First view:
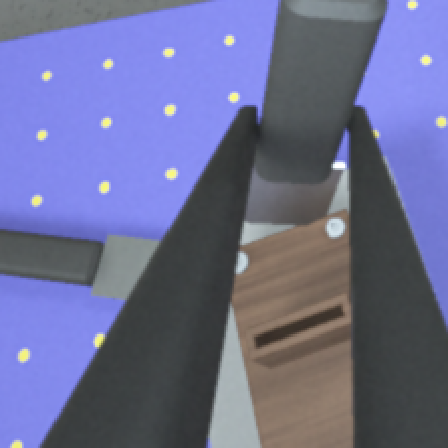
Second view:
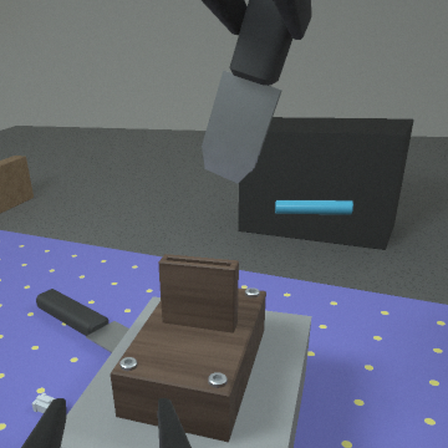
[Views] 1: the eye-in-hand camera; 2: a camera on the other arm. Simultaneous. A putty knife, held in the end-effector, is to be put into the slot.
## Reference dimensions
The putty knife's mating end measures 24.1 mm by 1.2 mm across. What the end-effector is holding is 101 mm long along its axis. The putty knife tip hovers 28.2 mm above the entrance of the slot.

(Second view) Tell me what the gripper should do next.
Swing the putty knife's rear end 17° left, pivoting on its tip. Twist it 17° counterclockwise, as seen from its rear end. Move the putty knife 10 mm left and 19 mm to the near side. Then guide it straight in.

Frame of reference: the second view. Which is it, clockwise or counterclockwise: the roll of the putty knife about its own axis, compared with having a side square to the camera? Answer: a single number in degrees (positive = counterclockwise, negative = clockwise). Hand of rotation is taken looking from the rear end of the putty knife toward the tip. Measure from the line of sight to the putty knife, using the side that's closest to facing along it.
-25

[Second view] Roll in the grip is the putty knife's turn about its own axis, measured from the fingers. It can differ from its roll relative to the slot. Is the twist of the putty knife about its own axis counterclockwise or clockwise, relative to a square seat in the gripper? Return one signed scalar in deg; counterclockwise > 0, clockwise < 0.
1

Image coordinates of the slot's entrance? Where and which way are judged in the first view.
(299,325)

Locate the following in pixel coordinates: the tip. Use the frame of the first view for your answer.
(277,223)

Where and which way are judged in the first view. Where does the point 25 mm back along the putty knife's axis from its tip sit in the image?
(287,183)

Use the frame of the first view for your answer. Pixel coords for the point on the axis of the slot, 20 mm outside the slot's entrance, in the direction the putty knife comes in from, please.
(287,315)

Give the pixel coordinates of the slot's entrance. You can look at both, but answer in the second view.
(198,261)

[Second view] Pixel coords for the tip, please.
(221,176)

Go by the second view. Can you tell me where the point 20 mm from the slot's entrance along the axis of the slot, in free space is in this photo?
(196,213)

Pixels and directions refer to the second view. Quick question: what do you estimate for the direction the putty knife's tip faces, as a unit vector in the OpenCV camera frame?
[-0.21, 0.82, 0.54]

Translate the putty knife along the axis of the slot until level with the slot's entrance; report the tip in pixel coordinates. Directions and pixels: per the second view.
(221,241)

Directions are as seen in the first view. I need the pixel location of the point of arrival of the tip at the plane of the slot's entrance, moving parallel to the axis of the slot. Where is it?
(294,247)

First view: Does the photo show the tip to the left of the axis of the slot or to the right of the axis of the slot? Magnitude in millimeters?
2 mm left

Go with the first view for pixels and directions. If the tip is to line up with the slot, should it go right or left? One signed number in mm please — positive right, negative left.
2
